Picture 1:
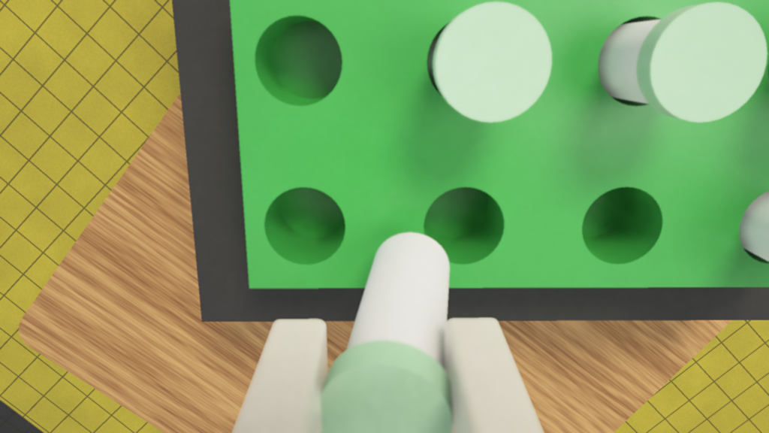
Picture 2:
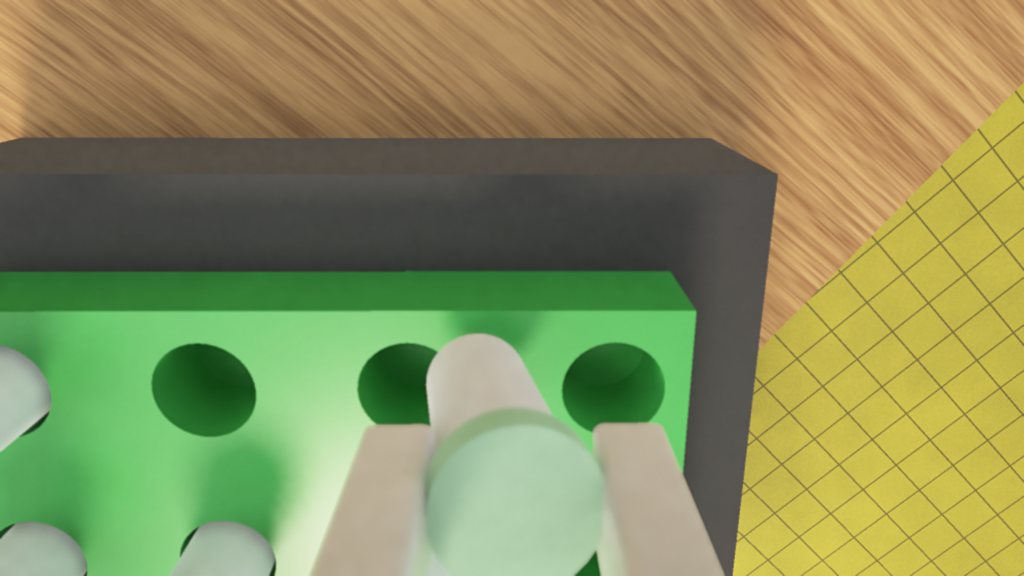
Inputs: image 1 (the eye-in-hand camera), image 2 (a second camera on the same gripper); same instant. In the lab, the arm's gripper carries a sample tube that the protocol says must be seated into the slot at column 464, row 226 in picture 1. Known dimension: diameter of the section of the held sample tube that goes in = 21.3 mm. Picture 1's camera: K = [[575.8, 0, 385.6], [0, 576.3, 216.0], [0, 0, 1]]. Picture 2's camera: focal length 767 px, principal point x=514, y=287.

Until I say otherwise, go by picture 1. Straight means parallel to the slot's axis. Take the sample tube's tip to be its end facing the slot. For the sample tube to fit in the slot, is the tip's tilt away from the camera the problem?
No
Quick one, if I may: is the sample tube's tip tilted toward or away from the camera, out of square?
Toward
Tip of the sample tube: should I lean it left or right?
Left.
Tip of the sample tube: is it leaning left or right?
Right.
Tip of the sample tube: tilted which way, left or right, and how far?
10° to the right
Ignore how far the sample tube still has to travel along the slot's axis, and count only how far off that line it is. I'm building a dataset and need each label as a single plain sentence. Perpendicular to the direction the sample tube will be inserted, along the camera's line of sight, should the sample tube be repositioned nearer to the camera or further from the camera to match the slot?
It should be repositioned nearer to the camera.
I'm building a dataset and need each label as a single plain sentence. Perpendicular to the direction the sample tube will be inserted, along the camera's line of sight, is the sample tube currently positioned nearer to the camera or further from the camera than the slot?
It is positioned further from the camera.
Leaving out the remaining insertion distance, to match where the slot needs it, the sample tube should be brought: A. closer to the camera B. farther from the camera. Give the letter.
A
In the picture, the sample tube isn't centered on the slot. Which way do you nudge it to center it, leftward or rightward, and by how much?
Rightward, 18 mm
